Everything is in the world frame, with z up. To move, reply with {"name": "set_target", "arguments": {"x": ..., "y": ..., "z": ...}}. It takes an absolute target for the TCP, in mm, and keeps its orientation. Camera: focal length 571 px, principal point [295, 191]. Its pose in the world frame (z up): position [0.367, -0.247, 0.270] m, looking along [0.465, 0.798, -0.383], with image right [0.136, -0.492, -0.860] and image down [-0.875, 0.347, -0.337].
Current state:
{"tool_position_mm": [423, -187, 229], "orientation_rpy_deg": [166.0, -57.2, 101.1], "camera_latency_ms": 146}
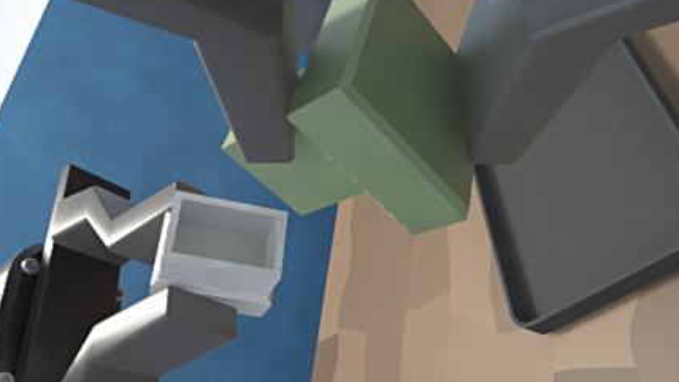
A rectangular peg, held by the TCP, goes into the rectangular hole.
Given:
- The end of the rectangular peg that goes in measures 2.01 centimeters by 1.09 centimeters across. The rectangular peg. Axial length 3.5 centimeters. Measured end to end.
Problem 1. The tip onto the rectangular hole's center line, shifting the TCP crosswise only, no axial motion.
{"name": "set_target", "arguments": {"x": 416, "y": -186, "z": 232}}

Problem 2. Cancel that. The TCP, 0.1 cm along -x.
{"name": "set_target", "arguments": {"x": 422, "y": -187, "z": 229}}
